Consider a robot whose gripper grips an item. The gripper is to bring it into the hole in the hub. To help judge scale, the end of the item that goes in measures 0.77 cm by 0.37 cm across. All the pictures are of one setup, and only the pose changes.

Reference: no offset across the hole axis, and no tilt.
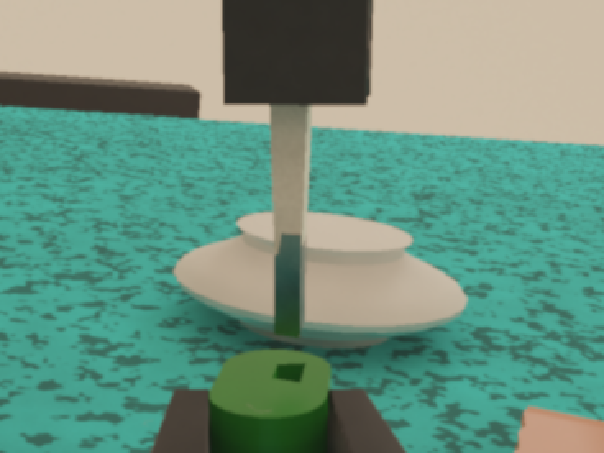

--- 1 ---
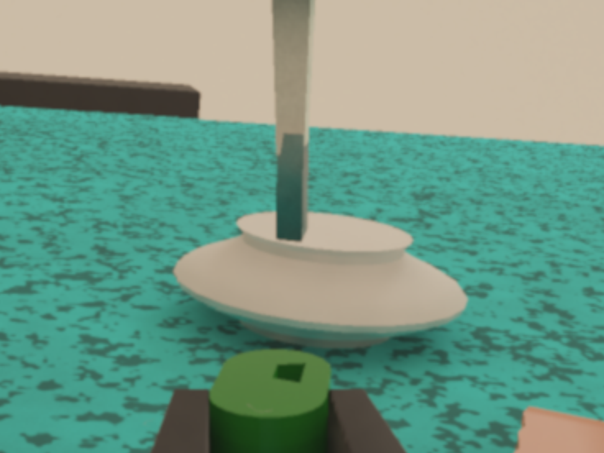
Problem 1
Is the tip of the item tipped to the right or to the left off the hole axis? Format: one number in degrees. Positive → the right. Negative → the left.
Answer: 0

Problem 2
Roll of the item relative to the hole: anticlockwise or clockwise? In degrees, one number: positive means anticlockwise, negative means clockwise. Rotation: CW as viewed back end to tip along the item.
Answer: 0

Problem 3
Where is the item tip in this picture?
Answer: (291,236)

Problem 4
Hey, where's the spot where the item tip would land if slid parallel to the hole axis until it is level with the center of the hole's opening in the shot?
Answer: (290,371)

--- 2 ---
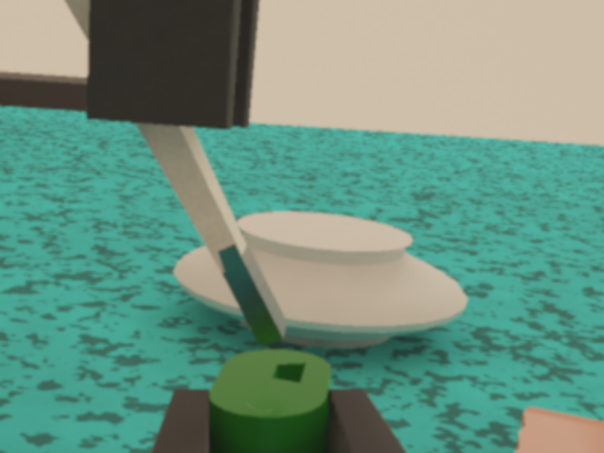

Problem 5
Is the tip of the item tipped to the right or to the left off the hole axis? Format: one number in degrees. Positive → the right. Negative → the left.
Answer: 27

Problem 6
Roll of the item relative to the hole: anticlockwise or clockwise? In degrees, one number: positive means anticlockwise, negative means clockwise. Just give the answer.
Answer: 2

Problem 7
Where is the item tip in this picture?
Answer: (273,335)

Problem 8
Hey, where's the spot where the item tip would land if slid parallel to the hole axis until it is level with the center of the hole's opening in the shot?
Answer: (273,377)

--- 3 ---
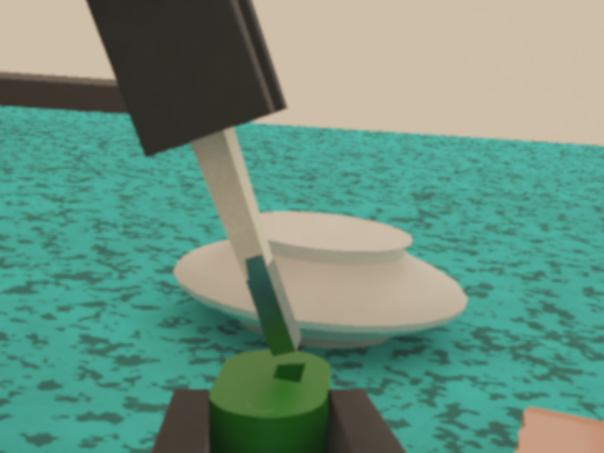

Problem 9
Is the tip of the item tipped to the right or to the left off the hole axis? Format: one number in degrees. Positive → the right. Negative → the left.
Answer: 19

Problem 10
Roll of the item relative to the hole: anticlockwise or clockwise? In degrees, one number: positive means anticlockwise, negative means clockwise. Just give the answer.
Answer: 0

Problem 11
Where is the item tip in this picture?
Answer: (286,348)

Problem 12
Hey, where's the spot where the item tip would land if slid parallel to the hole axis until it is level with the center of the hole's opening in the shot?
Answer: (286,367)

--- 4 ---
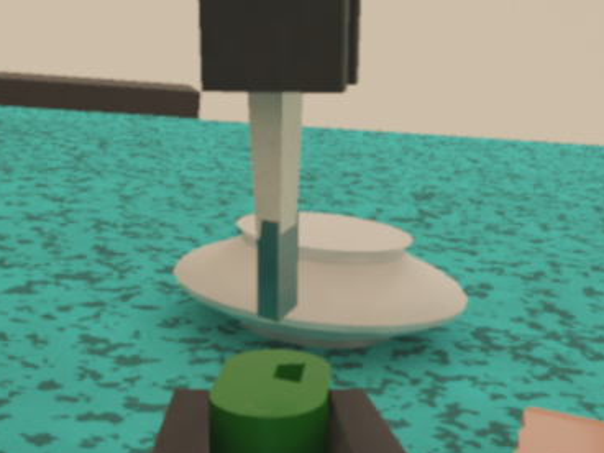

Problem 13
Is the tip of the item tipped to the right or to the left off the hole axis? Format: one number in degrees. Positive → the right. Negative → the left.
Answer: 0

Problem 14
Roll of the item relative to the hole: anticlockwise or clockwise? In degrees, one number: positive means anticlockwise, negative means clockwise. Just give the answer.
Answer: -16

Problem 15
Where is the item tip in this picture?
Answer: (276,312)

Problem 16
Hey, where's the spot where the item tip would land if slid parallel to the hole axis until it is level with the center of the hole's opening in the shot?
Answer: (275,365)

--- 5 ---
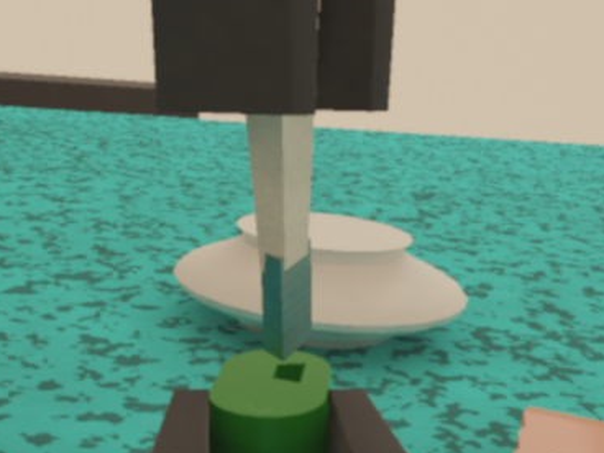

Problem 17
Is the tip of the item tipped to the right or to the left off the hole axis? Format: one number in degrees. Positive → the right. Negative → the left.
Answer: 2

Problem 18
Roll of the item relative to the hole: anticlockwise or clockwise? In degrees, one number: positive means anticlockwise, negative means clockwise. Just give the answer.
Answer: -24

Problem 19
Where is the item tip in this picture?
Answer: (285,345)

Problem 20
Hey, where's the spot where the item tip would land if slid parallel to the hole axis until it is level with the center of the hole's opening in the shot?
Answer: (285,393)

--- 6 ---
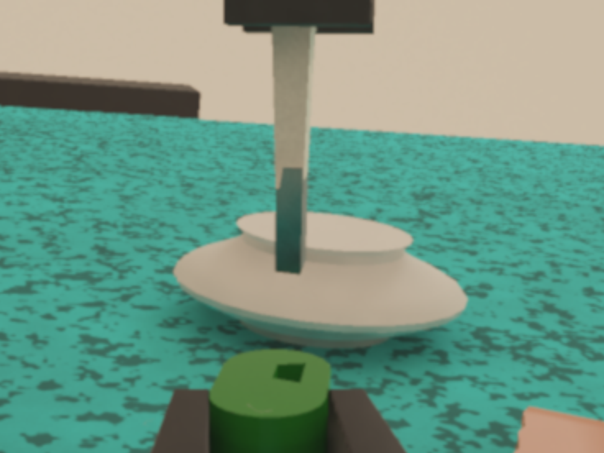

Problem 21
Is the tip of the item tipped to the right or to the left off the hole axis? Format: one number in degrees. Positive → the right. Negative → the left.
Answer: 0

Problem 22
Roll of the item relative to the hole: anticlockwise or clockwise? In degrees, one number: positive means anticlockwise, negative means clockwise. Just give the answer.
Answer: 0

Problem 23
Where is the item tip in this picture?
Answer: (290,267)

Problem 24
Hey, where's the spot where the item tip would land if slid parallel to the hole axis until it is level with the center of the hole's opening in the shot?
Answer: (289,371)

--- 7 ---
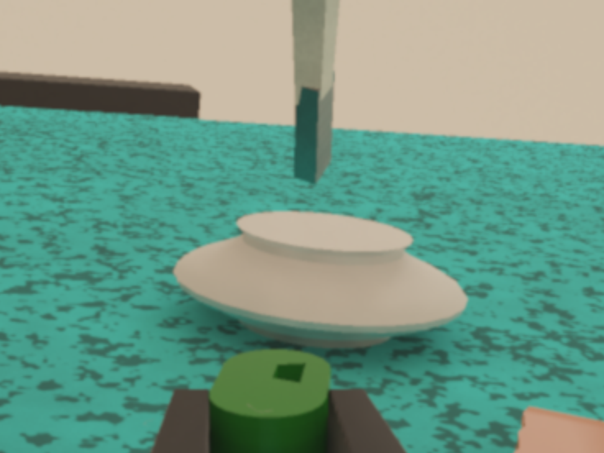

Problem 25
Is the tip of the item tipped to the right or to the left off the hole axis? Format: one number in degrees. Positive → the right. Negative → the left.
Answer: -1

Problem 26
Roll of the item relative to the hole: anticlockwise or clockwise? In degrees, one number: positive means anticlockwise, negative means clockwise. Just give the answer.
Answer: -12

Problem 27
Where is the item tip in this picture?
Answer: (311,171)

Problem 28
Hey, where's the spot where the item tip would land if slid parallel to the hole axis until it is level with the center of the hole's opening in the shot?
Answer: (308,349)
